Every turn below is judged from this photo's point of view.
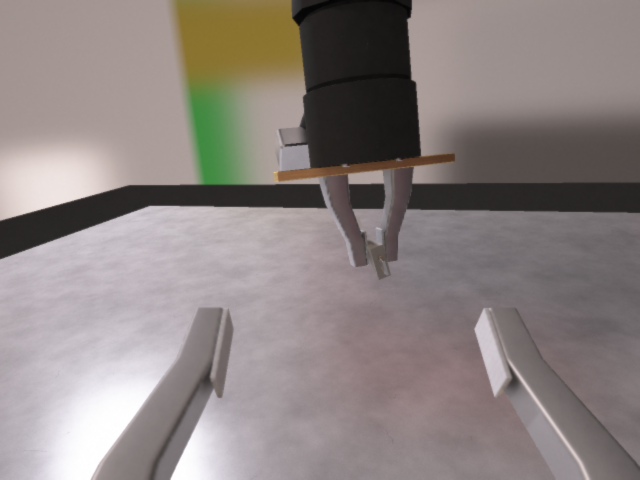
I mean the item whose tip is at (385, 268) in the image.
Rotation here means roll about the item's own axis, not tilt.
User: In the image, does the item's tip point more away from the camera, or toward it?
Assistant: toward

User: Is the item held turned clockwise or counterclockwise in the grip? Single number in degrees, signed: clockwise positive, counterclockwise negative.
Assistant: -15

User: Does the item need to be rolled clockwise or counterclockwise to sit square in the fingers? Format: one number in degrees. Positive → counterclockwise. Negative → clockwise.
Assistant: -15
